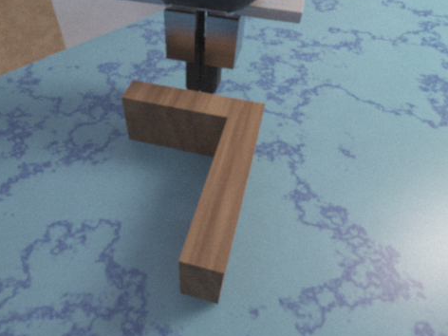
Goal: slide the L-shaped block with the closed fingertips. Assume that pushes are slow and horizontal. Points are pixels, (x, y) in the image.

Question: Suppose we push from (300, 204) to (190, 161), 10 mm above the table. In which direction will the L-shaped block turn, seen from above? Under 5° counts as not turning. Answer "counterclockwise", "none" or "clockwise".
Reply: none

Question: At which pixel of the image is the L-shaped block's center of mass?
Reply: (207, 160)
